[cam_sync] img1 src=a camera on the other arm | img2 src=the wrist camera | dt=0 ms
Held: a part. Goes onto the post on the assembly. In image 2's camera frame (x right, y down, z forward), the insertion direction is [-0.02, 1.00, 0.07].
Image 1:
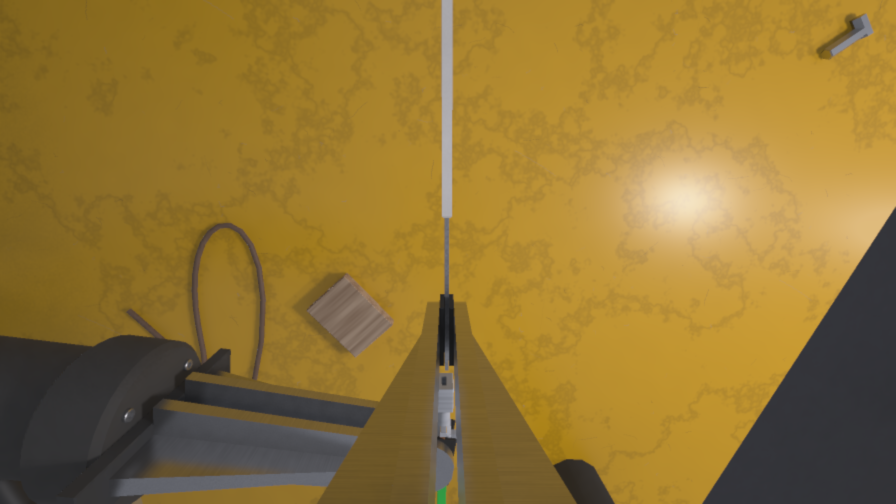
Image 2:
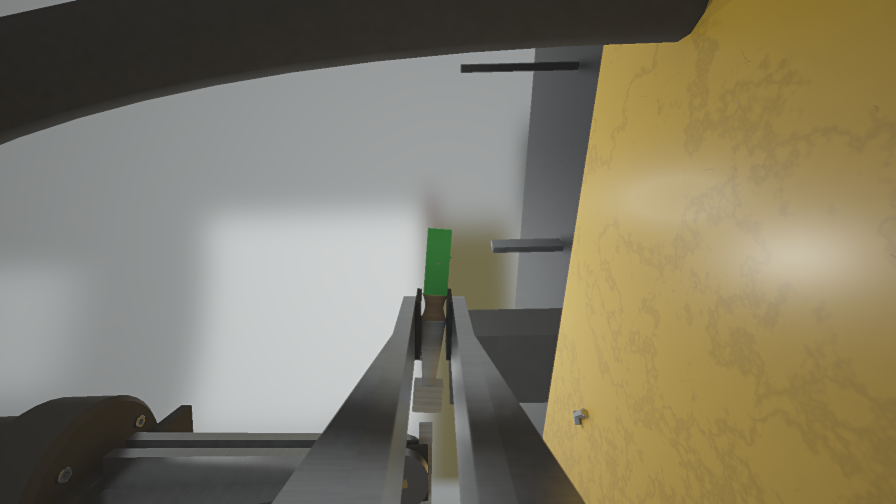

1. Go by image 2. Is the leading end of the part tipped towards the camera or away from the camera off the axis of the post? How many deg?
Away, 1.1 degrees

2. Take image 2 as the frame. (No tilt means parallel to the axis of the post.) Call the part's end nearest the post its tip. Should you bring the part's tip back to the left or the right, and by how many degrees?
The right, 3.2°

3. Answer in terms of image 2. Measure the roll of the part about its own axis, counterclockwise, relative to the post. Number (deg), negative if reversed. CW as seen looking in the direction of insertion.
0.1

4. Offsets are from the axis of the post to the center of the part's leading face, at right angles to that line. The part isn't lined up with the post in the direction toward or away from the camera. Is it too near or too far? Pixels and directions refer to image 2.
Too near

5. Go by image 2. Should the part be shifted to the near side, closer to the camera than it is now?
No

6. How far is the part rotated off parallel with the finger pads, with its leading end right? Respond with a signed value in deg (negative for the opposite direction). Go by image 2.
-3.1

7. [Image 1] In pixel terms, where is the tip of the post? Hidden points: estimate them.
(446, 366)

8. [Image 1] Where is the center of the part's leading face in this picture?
(444, 380)

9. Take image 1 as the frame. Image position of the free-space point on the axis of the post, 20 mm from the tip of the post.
(446, 409)

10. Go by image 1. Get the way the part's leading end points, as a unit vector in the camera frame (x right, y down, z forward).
[0.02, -0.96, -0.28]

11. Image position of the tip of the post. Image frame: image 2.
(425, 422)

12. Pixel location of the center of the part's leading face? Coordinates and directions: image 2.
(426, 408)

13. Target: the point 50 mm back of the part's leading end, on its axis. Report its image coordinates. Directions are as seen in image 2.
(435, 283)

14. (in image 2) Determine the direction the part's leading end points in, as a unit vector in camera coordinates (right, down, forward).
[-0.07, 0.99, 0.08]

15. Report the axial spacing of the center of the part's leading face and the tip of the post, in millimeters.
6.6 mm

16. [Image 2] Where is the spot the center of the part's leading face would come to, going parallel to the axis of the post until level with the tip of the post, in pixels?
(426, 424)

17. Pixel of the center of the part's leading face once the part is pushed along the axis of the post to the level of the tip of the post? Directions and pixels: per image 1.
(444, 366)

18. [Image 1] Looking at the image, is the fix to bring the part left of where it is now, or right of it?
The fix is to bring it right.

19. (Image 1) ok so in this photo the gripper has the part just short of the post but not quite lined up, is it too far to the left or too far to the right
too far to the left
